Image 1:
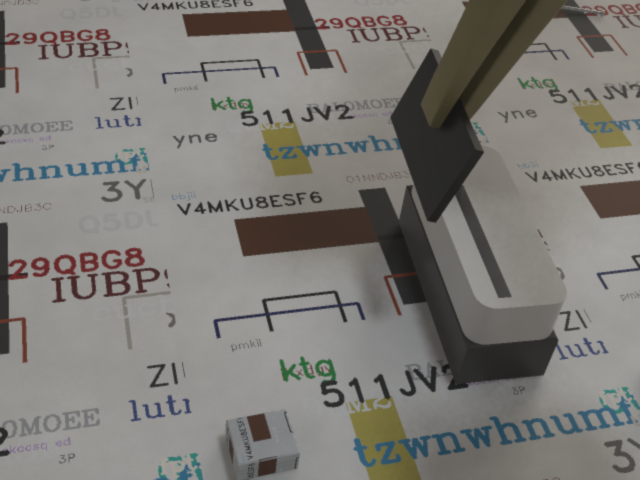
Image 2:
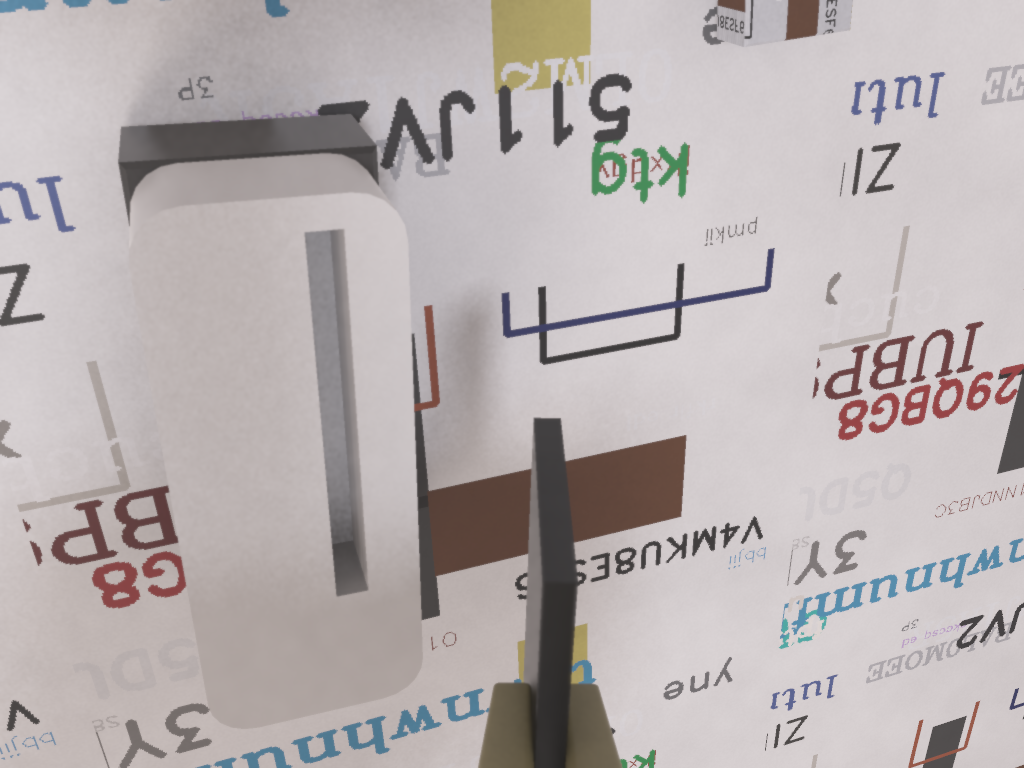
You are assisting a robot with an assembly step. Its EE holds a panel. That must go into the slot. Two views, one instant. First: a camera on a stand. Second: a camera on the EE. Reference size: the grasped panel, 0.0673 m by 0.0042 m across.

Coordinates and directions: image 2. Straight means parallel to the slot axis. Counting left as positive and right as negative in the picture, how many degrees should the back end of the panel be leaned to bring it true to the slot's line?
-17°
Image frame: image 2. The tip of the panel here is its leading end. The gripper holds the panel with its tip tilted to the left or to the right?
The tip is tilted to the right.
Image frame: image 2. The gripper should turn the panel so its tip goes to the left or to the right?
So the tip goes to the left.
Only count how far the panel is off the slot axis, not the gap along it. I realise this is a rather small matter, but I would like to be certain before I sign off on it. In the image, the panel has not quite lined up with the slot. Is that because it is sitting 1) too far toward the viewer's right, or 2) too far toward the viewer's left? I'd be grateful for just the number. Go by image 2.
1
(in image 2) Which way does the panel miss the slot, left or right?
right
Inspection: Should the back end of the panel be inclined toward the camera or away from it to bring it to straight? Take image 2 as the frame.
The back end should be inclined 7° away from the camera.
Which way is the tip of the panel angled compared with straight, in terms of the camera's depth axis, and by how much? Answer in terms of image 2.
Away from the camera, 7°
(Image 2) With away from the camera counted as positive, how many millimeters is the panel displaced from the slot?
32.2 mm
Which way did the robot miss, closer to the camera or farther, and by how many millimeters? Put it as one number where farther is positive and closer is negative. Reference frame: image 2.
+32.2 mm
